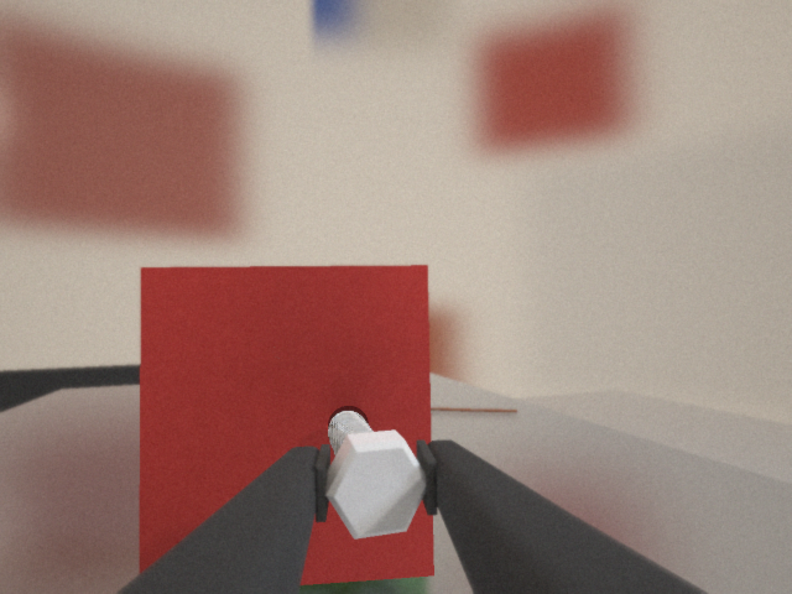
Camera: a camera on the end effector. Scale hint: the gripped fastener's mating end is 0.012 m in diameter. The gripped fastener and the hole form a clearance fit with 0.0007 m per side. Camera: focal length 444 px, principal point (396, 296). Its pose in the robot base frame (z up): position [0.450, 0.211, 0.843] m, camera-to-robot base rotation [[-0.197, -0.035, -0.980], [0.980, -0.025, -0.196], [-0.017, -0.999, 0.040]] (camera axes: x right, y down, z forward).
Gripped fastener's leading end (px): (347, 429)
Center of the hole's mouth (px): (348, 426)
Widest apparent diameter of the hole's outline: 42 px
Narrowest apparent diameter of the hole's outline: 41 px
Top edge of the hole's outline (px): (348, 405)
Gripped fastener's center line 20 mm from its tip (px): (358, 450)
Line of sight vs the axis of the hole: 14 degrees
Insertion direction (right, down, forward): [-0.09, 0.04, 1.00]
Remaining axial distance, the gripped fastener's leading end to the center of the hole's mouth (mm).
Unclear from nearly end-on: roughly 0 to 15 mm. A side view would settle it.
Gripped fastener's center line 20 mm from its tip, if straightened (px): (345, 449)
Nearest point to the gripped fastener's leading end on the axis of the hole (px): (347, 433)
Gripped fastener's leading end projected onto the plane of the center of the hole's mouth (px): (347, 422)
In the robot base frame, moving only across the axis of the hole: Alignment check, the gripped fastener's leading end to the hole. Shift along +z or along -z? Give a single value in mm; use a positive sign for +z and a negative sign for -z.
-1
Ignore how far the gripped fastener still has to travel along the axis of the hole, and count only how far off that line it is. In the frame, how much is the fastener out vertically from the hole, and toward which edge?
1 mm, toward the top edge
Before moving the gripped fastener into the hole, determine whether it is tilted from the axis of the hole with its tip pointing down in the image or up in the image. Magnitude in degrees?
1 degree up
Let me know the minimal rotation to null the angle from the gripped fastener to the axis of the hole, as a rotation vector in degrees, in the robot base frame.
[0, -1, -10]
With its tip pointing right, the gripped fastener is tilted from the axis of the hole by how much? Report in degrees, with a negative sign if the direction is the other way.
-10
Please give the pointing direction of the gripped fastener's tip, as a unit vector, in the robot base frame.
[-0.90, -0.44, 0.02]
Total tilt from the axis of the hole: 10 degrees
